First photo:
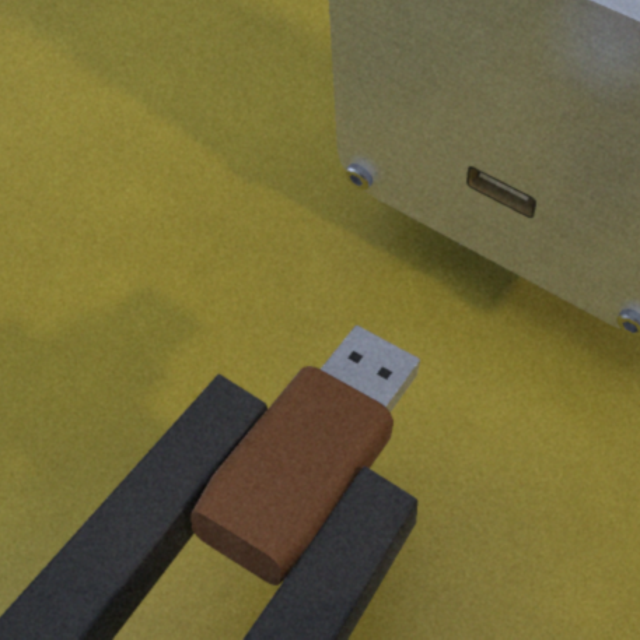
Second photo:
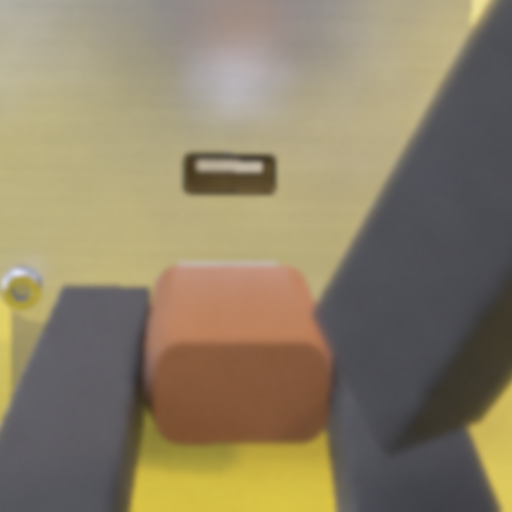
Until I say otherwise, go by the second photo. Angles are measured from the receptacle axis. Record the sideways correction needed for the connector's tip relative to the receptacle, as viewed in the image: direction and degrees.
Right, 2°

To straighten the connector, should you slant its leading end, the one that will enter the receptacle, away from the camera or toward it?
toward

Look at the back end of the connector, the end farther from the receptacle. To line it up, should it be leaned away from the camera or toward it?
Away
